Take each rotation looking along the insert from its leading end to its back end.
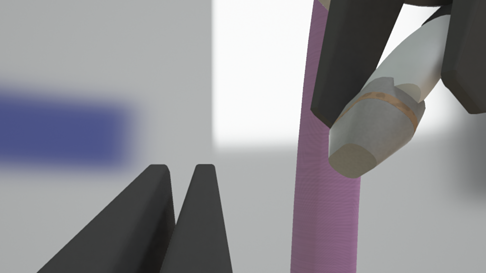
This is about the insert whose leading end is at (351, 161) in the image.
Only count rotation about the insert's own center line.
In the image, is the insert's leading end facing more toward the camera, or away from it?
Toward

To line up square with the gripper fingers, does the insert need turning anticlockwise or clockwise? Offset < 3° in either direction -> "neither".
Clockwise
